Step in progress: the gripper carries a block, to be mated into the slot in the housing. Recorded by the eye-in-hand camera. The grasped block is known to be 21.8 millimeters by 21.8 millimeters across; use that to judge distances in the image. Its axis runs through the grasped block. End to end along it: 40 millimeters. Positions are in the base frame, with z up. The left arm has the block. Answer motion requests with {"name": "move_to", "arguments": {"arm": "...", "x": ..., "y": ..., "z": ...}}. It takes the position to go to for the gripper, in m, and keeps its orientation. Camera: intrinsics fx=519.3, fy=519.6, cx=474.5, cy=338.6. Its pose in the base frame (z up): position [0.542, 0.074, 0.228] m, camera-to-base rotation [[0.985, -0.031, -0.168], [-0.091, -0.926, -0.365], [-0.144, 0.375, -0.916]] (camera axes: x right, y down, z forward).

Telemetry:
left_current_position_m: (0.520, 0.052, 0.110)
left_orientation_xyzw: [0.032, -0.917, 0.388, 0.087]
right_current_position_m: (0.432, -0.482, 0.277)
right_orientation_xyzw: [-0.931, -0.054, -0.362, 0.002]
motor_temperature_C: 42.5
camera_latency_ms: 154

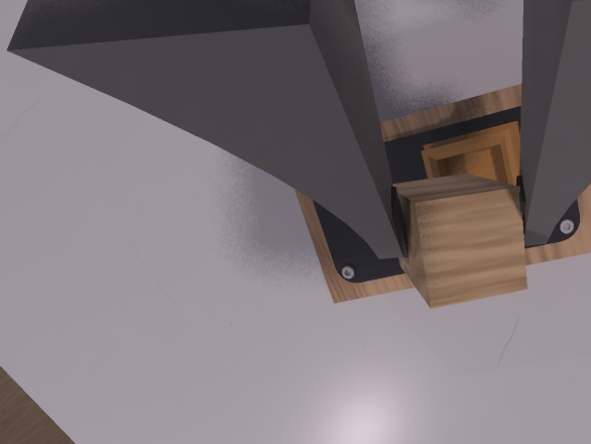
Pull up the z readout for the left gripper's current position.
0.110 m
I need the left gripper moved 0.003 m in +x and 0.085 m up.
{"name": "move_to", "arguments": {"arm": "left", "x": 0.523, "y": 0.052, "z": 0.195}}
